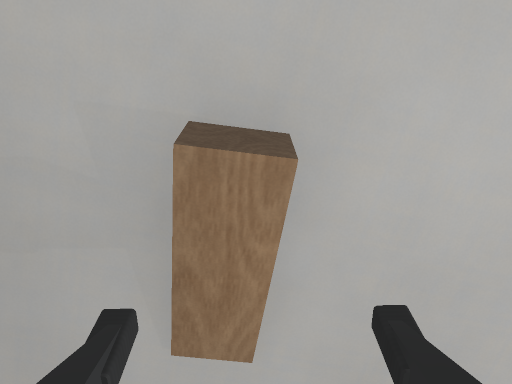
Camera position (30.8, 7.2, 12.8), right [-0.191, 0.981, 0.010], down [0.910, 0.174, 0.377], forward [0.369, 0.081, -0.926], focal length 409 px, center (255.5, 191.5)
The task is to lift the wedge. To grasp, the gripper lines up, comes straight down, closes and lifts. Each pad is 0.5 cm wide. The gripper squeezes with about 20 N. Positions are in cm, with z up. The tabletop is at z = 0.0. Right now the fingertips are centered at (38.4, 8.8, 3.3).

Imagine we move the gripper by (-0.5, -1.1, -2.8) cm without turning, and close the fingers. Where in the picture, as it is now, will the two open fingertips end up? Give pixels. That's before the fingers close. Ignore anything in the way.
(127, 248) and (322, 246)

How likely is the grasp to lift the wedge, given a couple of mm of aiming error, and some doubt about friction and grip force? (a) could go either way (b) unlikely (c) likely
c

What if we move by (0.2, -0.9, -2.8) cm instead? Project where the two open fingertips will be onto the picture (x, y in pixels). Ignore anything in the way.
(130, 266) and (323, 264)

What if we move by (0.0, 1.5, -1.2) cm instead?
(195, 301) and (407, 298)
